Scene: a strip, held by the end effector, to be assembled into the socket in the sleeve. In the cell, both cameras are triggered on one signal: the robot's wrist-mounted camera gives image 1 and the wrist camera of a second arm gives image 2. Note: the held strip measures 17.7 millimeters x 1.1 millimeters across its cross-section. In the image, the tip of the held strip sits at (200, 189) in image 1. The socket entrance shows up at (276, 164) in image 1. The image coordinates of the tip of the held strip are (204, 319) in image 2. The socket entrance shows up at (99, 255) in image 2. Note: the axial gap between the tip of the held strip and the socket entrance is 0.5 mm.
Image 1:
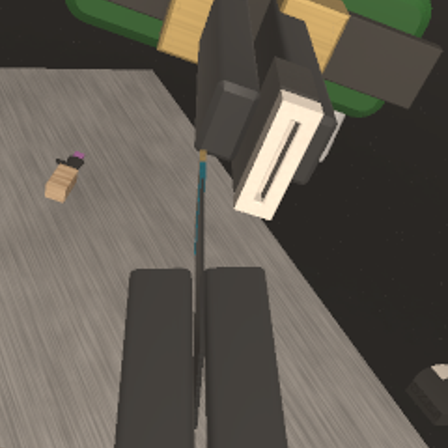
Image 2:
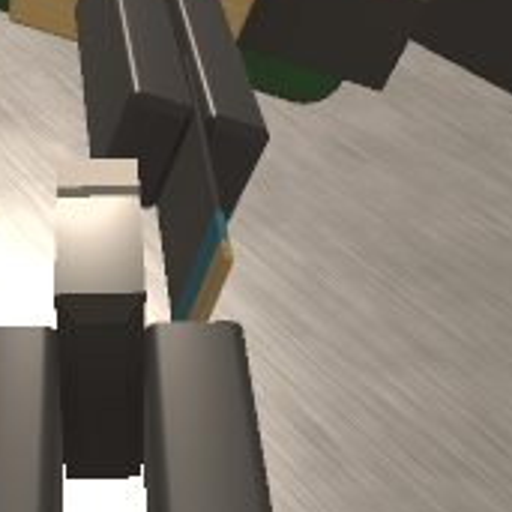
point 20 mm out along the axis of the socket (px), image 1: (284, 219)
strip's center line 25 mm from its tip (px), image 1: (199, 268)
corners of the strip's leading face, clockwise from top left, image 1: (199, 150), (205, 150), (200, 225), (194, 225)
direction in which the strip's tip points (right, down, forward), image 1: [0.02, -0.69, 0.72]
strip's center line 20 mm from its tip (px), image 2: (188, 226)
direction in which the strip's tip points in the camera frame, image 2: [0.04, 0.68, -0.73]
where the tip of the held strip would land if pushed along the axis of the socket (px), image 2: (204, 322)
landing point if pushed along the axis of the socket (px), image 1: (200, 188)
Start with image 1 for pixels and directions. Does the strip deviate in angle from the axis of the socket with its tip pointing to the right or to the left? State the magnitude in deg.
0°
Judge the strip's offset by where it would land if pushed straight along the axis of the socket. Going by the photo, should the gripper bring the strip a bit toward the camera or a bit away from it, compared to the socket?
A bit toward the camera, 4.0 mm.
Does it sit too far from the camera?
Yes.
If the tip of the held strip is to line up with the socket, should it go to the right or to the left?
right
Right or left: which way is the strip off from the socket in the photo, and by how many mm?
Left, 15.4 mm
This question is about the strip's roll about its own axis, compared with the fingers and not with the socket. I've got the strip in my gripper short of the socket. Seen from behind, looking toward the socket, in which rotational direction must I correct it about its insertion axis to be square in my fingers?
Counter-clockwise
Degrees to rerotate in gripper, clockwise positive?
-4°
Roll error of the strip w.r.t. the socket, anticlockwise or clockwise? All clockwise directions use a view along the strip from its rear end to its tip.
anticlockwise
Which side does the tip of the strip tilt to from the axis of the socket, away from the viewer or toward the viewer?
toward
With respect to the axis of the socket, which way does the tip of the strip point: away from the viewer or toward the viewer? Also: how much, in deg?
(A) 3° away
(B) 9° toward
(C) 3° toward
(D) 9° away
C
